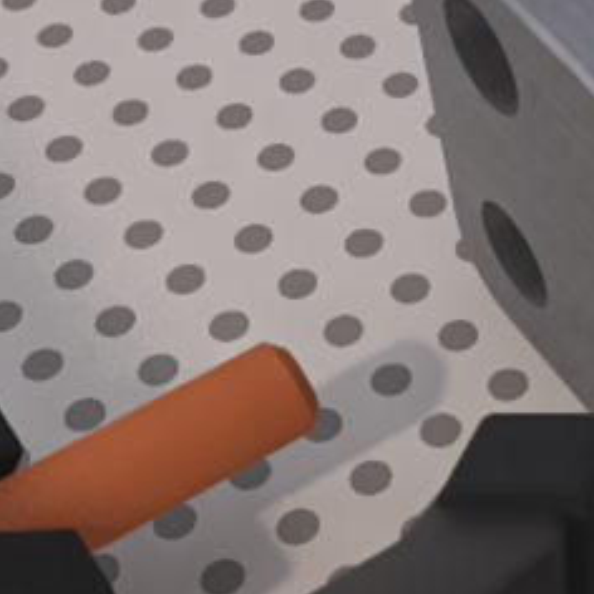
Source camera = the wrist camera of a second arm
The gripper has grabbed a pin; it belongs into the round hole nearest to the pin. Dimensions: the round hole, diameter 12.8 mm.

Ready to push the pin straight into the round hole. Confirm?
Yes. It's lined up and straight, so slide it straight in.
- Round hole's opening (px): [514, 254]
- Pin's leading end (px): [301, 379]
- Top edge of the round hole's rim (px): [484, 201]
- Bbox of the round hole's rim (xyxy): [481, 200, 547, 308]
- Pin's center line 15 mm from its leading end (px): [165, 453]
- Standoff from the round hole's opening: 25.8 mm
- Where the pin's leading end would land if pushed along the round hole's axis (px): [518, 261]
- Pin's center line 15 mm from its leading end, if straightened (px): [165, 453]
